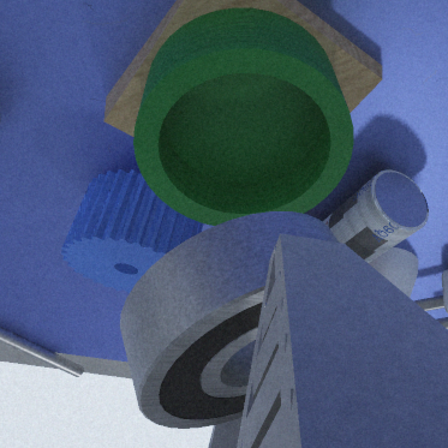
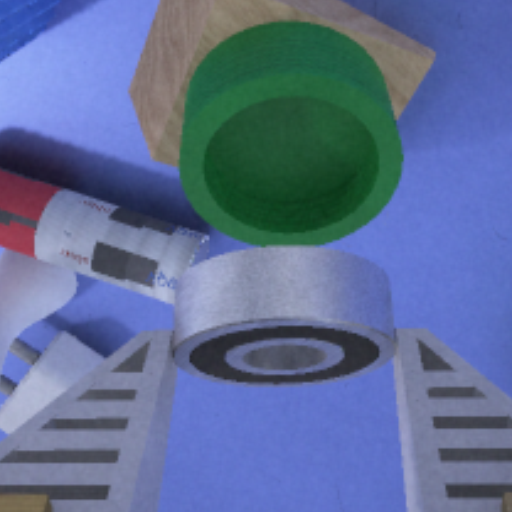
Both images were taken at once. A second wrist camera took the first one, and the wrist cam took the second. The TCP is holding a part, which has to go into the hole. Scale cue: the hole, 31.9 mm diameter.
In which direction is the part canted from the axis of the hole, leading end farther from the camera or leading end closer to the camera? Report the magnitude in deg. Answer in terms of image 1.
Closer, 5.6°
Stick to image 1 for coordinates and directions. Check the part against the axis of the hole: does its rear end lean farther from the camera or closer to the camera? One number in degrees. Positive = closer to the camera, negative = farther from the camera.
-5.6
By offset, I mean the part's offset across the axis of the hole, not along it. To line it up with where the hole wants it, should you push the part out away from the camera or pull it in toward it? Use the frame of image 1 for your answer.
Pull in
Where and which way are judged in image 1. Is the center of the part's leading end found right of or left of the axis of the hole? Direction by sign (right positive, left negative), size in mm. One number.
-2.4
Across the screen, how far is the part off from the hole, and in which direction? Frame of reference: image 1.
2.4 mm to the left
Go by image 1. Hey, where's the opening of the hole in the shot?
[245, 150]
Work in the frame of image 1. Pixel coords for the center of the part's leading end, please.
[237, 294]
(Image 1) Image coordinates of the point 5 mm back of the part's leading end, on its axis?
[250, 324]
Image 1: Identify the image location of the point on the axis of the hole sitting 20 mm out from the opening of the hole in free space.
[250, 226]
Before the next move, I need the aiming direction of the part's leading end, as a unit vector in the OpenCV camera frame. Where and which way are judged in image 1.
[-0.41, -0.63, 0.66]
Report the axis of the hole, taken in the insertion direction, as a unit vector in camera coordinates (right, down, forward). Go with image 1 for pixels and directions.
[-0.08, -0.61, 0.79]
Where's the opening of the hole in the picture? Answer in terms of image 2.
[291, 169]
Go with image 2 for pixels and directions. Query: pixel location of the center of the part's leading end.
[283, 291]
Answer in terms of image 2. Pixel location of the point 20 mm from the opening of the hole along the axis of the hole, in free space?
[297, 247]
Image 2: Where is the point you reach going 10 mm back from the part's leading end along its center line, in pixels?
[284, 357]
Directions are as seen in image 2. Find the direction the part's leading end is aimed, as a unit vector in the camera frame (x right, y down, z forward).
[-0.04, -0.87, 0.50]
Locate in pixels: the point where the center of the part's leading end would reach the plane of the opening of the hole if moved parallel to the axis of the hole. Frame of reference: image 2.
[277, 162]
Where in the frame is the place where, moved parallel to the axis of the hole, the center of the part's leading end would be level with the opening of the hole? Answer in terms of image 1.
[233, 160]
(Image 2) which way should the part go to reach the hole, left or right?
right
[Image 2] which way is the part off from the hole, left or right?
left
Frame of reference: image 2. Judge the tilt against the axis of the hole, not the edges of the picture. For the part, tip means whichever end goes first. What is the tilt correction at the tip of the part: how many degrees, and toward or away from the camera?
20.0° away from the camera
